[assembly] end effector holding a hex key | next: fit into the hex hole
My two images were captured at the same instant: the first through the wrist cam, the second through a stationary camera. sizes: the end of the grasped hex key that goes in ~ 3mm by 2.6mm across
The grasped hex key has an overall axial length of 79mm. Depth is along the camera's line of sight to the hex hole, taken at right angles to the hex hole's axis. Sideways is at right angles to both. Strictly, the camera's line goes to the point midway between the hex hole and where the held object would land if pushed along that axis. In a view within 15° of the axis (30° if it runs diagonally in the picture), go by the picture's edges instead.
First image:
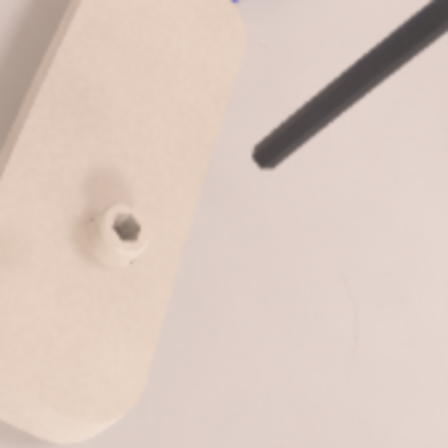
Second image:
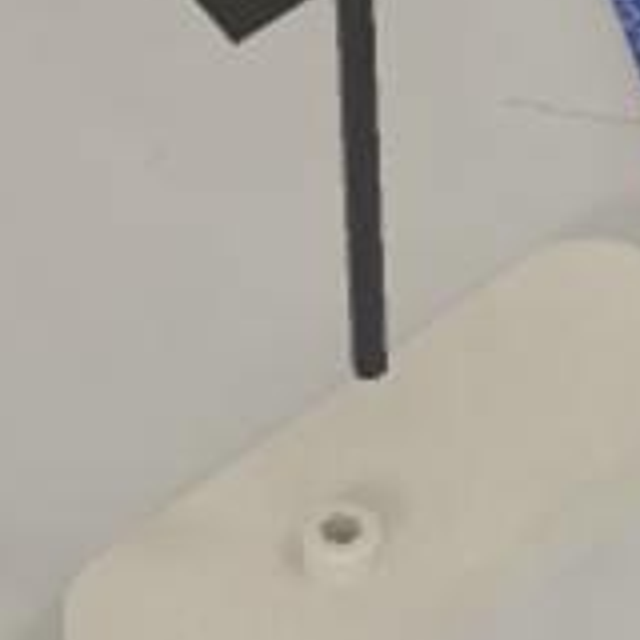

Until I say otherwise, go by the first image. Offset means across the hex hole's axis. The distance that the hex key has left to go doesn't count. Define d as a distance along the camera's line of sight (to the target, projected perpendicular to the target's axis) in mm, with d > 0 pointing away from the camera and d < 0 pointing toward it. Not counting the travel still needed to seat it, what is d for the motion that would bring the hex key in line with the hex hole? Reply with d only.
-1.8
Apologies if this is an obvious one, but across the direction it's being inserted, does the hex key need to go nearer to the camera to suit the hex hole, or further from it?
nearer
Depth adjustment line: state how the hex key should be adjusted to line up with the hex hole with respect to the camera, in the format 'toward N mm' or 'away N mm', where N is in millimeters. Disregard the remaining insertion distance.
toward 1.8 mm
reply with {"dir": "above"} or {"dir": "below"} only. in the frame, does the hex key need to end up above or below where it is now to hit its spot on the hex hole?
{"dir": "above"}
